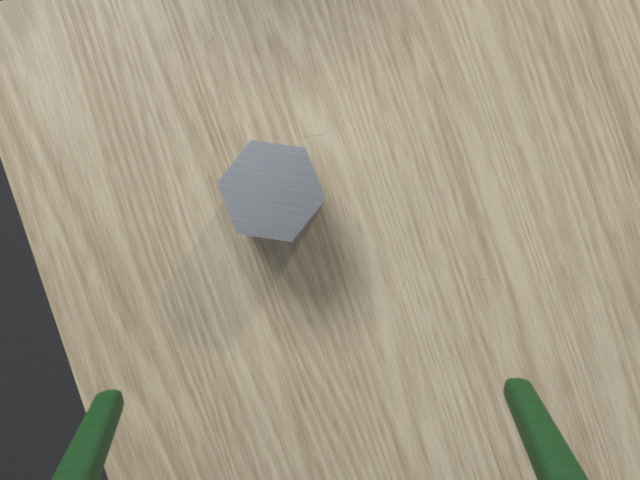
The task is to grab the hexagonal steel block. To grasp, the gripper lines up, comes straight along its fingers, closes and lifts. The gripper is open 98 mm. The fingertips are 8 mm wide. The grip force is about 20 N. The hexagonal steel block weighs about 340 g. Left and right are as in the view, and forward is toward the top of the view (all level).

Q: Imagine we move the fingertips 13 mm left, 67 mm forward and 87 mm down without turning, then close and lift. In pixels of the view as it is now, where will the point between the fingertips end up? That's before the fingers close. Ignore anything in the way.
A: (280, 171)

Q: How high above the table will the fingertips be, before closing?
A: 27 mm

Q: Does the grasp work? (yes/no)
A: yes

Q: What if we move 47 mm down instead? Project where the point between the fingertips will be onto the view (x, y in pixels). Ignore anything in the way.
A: (313, 357)

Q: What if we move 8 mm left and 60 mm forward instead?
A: (284, 158)

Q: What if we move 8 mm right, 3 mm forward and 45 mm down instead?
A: (337, 348)

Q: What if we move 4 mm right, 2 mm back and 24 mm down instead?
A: (327, 377)

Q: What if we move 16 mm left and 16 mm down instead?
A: (257, 378)

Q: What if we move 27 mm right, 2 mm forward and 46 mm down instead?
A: (394, 351)
